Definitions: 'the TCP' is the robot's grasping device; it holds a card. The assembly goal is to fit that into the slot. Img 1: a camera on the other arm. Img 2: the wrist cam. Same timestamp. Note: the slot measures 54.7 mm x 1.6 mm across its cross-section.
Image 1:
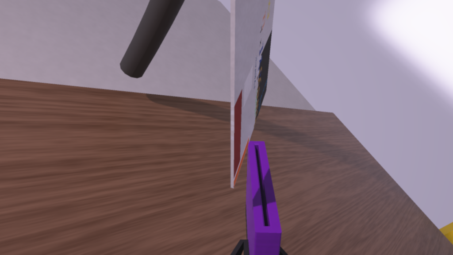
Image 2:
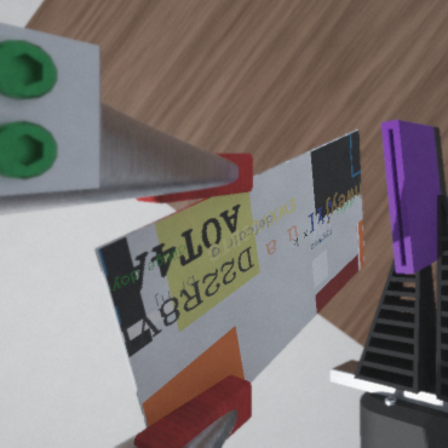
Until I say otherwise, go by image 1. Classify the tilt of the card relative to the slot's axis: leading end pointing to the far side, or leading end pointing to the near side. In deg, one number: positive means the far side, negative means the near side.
17.4

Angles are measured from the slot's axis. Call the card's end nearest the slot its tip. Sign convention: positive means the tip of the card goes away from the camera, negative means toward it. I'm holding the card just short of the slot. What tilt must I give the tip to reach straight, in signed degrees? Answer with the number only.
-17.4

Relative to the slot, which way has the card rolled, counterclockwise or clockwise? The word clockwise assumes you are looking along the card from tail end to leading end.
Clockwise

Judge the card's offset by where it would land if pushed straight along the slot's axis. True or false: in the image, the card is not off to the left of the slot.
False

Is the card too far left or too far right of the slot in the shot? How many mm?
Left, 4.4 mm

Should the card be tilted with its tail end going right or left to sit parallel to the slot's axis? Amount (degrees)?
1.2° left

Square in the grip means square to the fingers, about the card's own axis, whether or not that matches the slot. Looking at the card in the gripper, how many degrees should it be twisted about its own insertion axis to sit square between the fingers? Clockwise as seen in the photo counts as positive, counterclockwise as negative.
-6.5°

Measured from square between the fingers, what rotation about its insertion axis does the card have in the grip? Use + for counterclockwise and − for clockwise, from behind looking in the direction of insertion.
-6.5°
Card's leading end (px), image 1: [251, 130]
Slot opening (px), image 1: [260, 175]
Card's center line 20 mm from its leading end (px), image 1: [254, 85]
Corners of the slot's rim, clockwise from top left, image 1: [254, 144], [258, 144], [269, 223], [264, 223]
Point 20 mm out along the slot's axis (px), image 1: [263, 130]
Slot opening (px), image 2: [397, 196]
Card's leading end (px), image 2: [361, 200]
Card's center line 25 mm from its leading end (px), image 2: [321, 231]
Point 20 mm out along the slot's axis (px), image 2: [370, 200]
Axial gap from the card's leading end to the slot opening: 19.6 mm
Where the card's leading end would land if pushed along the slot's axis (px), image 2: [387, 196]
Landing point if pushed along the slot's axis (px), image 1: [249, 175]
